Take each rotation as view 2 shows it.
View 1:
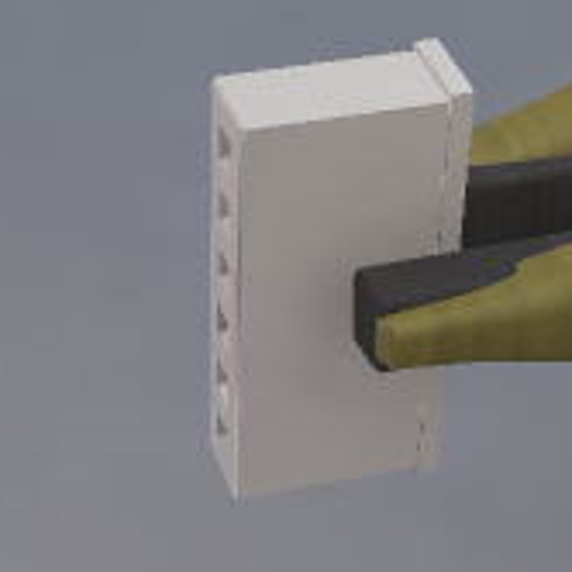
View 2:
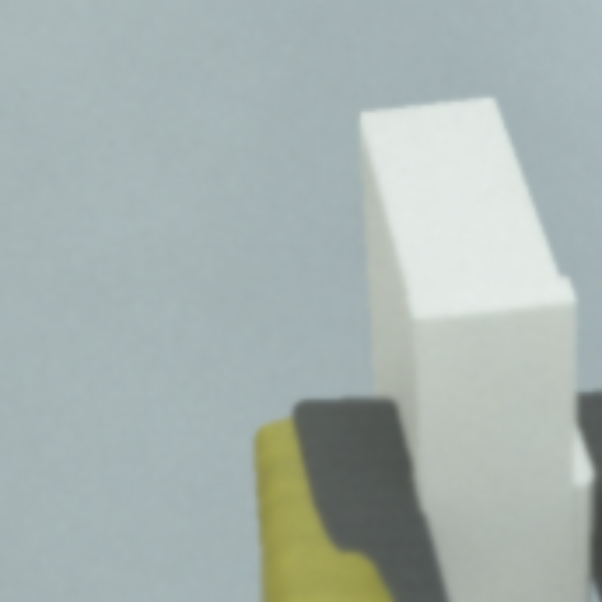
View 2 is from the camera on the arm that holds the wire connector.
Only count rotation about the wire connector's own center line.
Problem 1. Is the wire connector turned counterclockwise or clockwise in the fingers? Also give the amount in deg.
counterclockwise, 6°
